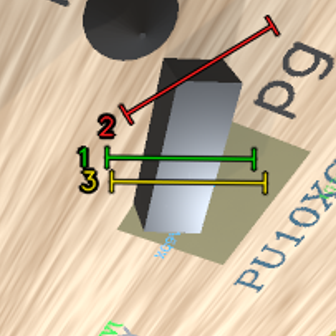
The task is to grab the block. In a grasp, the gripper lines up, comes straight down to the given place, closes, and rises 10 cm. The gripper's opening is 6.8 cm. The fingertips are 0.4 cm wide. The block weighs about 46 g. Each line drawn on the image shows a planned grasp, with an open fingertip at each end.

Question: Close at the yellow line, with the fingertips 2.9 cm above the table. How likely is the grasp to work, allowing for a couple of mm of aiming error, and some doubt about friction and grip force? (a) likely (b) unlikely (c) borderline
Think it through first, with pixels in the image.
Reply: Open fingertips: (111, 181) and (265, 183)
Way in: clear.
Between the pads: nothing. They close 0.5 cm short of it.
Answer: b
